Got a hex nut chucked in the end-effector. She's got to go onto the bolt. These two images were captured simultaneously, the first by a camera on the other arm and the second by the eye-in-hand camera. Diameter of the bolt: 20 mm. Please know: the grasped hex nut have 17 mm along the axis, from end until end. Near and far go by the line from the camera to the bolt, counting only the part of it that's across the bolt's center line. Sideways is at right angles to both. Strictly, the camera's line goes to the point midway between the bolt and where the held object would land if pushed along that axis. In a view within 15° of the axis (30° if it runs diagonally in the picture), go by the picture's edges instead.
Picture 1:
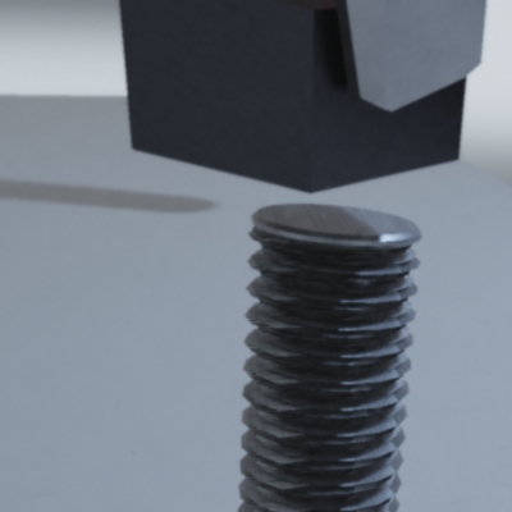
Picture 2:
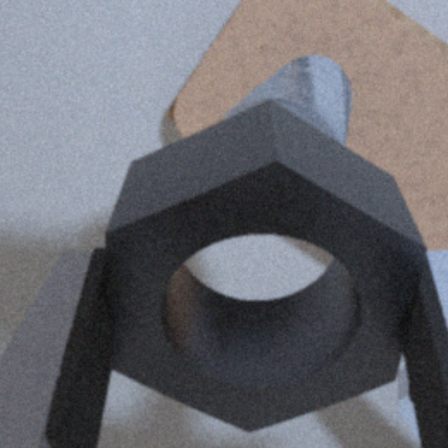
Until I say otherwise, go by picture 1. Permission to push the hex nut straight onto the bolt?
Not yet. Swing the hex nut's tail end 15.1° away from the camera, pivoting on its leading end. Shift the hex nut 5.1 mm right and 3.9 mm away from the camera. Then guide it straight on.
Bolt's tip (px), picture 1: (337, 218)
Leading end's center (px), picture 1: (296, 123)
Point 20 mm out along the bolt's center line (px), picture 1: (349, 38)
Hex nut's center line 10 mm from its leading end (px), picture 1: (297, 29)
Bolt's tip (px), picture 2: (272, 166)
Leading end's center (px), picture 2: (258, 234)
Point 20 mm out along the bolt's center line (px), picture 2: (247, 209)
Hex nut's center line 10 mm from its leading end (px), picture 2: (259, 280)
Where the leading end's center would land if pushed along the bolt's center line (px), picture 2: (269, 209)
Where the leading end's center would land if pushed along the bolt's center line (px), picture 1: (291, 220)
